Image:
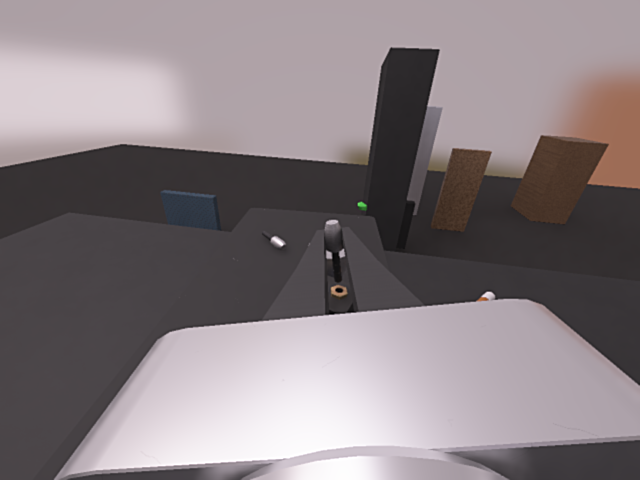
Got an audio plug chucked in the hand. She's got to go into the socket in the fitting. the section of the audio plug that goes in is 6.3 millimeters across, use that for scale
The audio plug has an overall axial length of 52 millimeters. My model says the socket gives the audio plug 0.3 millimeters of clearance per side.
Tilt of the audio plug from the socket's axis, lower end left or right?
right
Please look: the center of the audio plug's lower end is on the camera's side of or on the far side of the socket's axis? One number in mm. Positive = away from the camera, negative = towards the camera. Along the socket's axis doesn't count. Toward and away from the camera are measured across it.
6.2
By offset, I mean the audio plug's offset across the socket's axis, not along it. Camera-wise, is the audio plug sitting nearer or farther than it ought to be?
farther
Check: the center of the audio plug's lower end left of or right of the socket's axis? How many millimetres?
1.4 mm left
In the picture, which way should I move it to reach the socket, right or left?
right
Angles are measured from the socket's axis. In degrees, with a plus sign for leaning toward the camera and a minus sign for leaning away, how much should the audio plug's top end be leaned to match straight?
+3°
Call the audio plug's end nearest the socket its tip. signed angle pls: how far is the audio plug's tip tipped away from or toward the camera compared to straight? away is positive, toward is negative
-3°
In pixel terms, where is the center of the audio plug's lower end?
(338, 281)
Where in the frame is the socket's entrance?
(339, 290)
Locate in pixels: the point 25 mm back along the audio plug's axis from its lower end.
(335, 254)
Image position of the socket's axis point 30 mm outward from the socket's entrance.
(342, 258)
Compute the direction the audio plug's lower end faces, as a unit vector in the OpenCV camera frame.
[0.12, 0.90, 0.41]
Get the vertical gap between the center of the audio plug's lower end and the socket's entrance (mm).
4.2
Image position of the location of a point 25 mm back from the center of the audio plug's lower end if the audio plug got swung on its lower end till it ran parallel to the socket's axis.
(341, 255)
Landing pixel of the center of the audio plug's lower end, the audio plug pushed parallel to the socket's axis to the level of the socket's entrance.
(337, 285)
